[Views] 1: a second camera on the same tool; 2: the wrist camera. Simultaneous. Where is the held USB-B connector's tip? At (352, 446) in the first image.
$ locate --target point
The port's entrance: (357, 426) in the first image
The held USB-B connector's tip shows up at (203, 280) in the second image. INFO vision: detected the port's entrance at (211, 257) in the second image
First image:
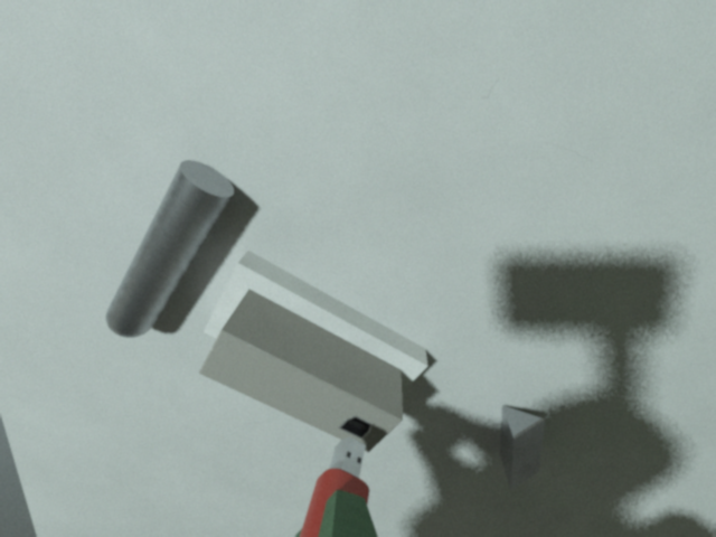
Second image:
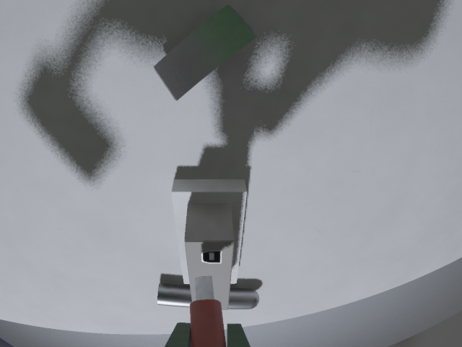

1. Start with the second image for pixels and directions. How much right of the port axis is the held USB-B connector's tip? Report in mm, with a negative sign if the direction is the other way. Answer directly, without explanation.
-3.5
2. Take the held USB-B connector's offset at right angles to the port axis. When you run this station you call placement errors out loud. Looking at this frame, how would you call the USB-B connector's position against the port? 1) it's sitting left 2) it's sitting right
1
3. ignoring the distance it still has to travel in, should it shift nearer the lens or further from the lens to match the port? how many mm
nearer the lens, 3.0 mm
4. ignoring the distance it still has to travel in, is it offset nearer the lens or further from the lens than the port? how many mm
further from the lens, 3.0 mm
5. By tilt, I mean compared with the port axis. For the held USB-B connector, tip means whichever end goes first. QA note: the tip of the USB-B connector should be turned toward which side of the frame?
Right
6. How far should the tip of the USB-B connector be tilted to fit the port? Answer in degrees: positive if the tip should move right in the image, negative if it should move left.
+4°
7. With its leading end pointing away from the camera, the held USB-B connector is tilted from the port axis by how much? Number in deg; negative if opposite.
-5
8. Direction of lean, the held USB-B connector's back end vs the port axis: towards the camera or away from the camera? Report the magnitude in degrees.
5° away
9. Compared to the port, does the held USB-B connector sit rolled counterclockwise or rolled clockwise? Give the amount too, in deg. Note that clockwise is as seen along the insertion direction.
2° counterclockwise
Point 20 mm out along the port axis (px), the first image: (351, 485)
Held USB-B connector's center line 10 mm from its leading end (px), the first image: (344, 477)
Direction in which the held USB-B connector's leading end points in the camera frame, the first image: [0.19, -0.48, 0.86]
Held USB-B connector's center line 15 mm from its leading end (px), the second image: (206, 312)
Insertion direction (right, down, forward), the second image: [-0.06, -0.55, 0.83]
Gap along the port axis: 10.6 mm
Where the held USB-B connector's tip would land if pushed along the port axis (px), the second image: (203, 261)
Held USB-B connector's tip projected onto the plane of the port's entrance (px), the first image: (355, 417)
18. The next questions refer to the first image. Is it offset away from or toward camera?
Toward
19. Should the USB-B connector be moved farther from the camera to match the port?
Yes
